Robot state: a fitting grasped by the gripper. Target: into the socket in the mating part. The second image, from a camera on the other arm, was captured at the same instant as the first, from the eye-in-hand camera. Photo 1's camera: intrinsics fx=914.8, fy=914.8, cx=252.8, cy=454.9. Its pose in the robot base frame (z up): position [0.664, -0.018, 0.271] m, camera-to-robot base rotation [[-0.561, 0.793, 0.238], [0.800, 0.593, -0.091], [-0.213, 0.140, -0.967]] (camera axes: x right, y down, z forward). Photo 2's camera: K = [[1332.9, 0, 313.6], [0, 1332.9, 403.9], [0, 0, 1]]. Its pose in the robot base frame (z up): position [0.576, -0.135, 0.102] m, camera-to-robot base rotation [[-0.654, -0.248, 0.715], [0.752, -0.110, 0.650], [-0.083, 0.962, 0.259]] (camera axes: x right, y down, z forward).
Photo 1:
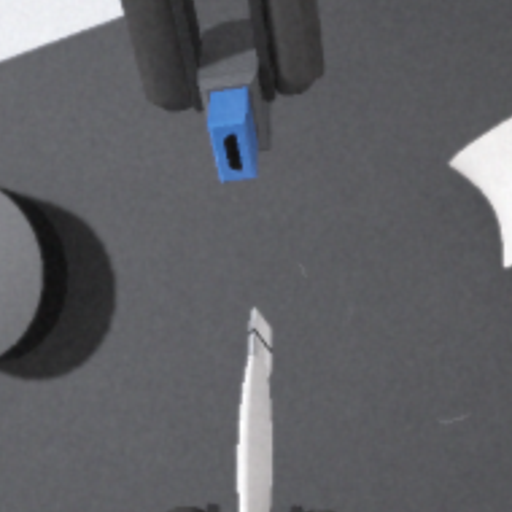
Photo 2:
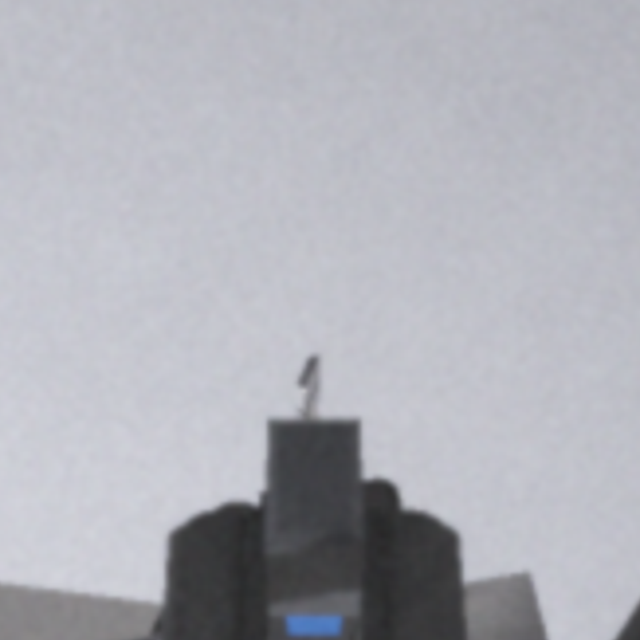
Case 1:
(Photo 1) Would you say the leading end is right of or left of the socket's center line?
right
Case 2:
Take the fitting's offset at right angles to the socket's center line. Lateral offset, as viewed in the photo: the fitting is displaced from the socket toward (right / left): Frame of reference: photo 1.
Right
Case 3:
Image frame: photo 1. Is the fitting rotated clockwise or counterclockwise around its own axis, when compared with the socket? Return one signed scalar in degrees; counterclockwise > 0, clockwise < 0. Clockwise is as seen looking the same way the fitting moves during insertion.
20
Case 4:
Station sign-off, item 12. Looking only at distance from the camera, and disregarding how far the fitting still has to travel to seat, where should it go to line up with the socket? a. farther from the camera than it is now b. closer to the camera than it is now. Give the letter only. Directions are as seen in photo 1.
b
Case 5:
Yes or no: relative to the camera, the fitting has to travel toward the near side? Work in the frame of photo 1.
Yes
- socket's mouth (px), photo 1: [232, 153]
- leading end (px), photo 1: [259, 319]
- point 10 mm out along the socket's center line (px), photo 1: [229, 200]
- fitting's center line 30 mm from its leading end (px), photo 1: [255, 479]
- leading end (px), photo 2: [307, 371]
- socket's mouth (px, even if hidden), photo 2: [314, 592]
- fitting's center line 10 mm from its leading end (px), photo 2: [307, 417]
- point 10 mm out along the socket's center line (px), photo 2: [314, 630]
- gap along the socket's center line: 2.8 mm
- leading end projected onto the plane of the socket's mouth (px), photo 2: [307, 357]
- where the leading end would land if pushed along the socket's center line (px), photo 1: [260, 306]
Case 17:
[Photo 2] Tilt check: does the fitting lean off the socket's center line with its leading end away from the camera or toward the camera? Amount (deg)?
0 degrees
